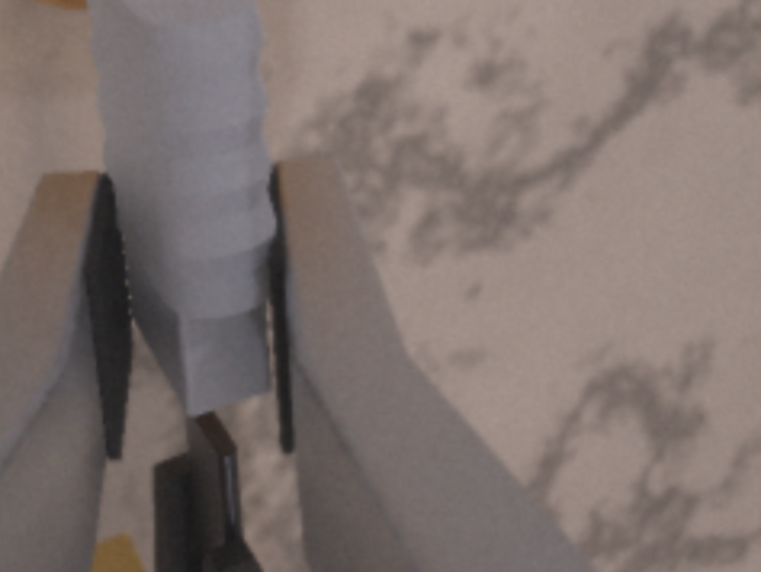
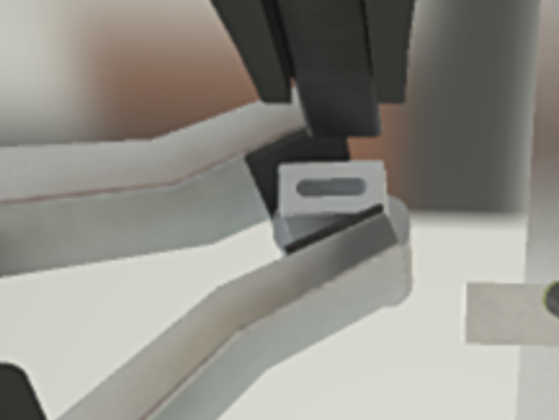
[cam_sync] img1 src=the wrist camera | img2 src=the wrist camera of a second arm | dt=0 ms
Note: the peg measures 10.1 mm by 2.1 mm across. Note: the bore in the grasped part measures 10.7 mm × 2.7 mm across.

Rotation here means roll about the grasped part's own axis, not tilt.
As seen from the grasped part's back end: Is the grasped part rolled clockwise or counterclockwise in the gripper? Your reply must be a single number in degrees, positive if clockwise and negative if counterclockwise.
-22
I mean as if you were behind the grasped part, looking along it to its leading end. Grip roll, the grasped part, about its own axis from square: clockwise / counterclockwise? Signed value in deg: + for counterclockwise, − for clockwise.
22
